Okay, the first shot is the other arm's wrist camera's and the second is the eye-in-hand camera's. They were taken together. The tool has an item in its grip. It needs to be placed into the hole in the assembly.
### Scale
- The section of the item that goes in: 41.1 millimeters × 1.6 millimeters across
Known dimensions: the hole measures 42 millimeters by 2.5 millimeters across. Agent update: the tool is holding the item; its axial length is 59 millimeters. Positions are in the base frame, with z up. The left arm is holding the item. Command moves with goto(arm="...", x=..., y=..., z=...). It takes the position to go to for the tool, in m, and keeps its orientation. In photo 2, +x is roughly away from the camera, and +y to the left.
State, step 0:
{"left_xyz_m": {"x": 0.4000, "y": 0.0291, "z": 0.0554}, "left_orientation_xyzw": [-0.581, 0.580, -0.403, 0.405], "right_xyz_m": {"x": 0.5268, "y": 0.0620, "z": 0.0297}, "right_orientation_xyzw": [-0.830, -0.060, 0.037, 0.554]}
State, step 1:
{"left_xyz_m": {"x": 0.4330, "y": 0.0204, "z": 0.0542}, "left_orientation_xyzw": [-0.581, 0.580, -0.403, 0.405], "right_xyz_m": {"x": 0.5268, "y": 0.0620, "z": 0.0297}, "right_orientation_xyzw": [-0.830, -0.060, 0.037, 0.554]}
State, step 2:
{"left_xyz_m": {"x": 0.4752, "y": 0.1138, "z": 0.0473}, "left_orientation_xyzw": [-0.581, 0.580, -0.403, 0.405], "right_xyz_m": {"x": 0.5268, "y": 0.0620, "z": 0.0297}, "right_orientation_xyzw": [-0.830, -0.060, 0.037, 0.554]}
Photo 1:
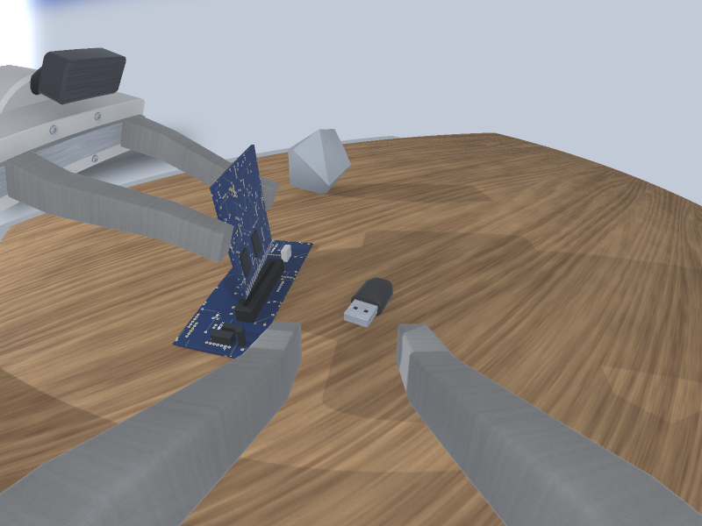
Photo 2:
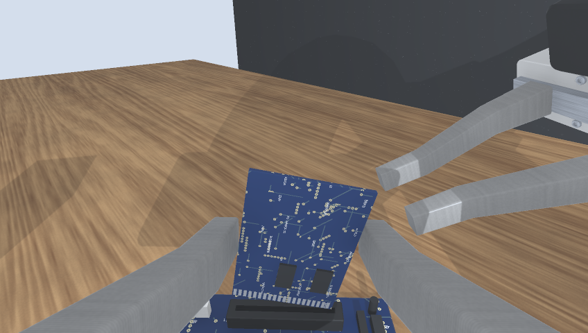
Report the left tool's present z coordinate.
0.0473 m

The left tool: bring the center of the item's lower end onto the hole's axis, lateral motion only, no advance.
goto(arm="left", x=0.4757, y=0.1127, z=0.0473)
